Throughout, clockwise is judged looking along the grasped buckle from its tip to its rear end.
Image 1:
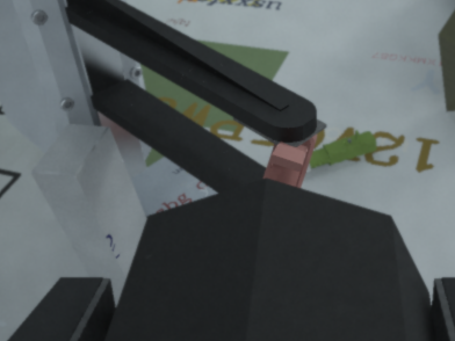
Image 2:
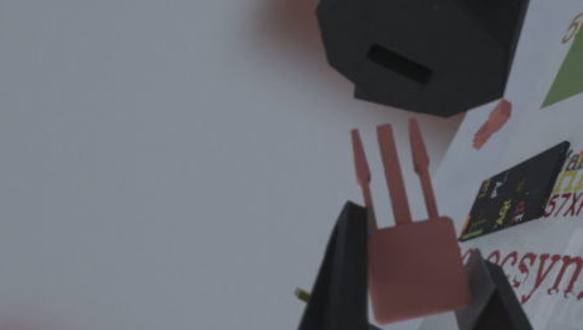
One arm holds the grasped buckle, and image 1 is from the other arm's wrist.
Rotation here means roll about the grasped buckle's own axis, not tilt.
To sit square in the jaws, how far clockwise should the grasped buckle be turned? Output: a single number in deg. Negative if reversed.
-18
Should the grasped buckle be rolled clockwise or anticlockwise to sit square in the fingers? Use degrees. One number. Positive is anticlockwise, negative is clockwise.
+18
